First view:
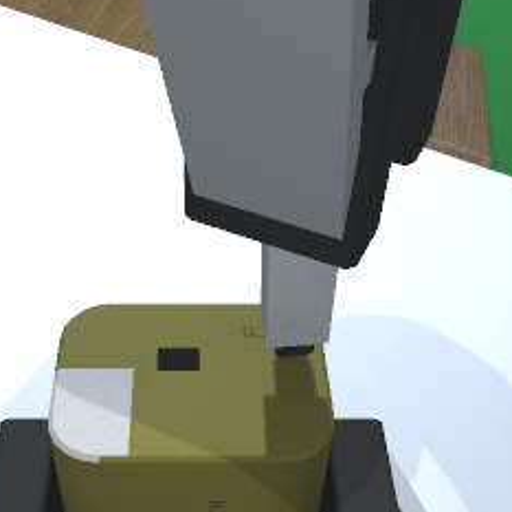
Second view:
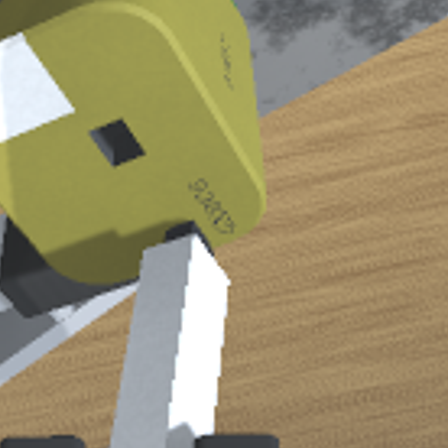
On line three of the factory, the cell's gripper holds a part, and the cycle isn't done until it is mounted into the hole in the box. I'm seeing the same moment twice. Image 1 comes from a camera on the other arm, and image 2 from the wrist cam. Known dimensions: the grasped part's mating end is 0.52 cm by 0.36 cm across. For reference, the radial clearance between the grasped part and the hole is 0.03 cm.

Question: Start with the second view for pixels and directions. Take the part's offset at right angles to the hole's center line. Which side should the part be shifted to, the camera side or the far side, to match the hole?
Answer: The camera side, 13.4 mm.
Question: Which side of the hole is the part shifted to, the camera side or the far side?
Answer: The far side, 13.4 mm.
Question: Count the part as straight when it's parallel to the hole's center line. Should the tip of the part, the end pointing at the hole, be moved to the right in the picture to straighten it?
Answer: No
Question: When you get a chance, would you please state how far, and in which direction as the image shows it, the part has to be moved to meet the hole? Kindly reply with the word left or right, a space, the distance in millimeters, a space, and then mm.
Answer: left 8.0 mm
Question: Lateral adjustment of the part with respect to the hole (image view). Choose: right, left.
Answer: Left
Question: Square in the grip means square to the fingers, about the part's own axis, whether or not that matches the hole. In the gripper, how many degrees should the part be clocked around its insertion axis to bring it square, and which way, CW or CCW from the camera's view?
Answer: 31° CW
